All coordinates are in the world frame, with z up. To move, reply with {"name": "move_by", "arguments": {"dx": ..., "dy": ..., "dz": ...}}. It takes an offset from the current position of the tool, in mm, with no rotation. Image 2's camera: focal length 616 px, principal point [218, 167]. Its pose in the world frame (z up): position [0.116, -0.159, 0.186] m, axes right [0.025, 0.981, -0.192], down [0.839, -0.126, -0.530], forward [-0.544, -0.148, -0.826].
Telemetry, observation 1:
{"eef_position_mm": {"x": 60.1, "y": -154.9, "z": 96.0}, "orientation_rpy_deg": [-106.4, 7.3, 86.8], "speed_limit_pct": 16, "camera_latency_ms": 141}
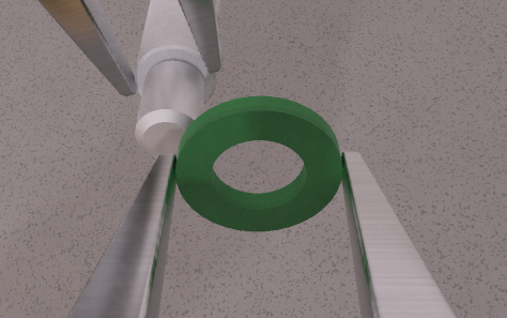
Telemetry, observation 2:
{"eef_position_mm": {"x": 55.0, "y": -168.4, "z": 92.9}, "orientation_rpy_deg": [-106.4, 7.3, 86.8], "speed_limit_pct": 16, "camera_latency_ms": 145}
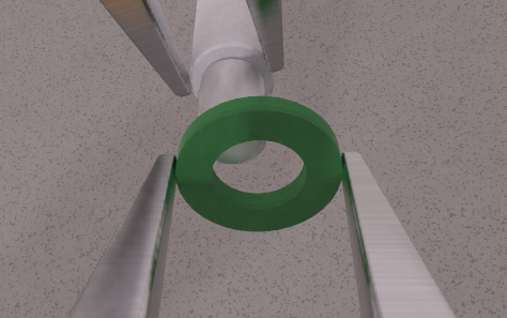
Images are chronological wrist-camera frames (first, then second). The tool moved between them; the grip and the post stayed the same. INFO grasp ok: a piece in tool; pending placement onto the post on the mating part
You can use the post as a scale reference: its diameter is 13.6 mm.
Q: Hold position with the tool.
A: {"name": "move_by", "arguments": {"dx": 0.0, "dy": 0.0, "dz": 0.0}}
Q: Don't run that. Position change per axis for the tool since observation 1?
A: {"x": -5.1, "y": -13.5, "z": -3.1}
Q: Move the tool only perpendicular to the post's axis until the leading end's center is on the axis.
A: {"name": "move_by", "arguments": {"dx": -0.1, "dy": -4.9, "dz": 0.4}}
